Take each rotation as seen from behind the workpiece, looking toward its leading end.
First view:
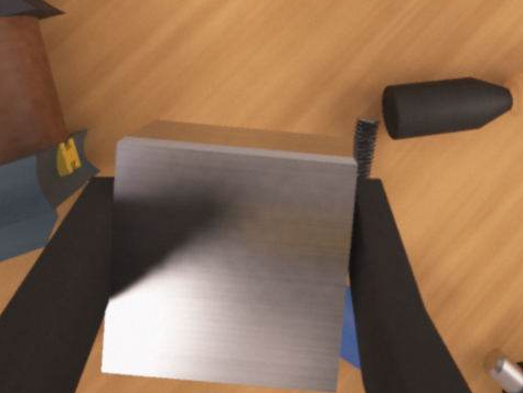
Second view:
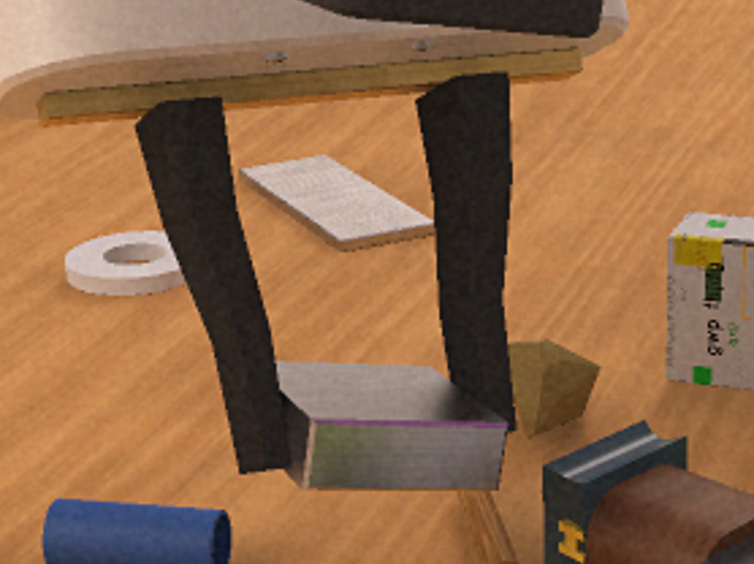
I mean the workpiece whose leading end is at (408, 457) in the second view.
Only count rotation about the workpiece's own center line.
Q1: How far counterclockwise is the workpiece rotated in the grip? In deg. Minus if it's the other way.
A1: 9

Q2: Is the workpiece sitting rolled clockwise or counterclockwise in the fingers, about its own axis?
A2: counterclockwise
